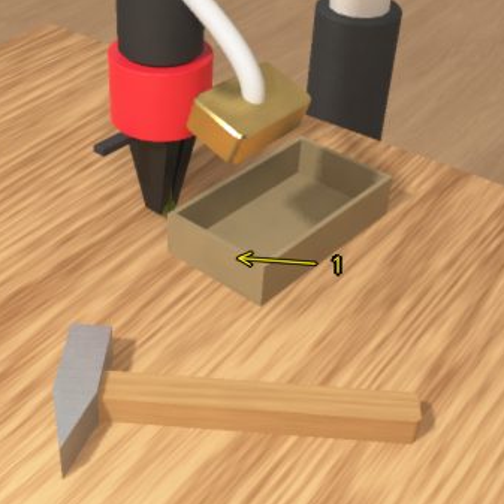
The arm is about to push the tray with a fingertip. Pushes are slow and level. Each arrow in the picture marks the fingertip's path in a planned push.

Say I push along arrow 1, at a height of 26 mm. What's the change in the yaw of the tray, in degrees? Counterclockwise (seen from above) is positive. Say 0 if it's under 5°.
-20
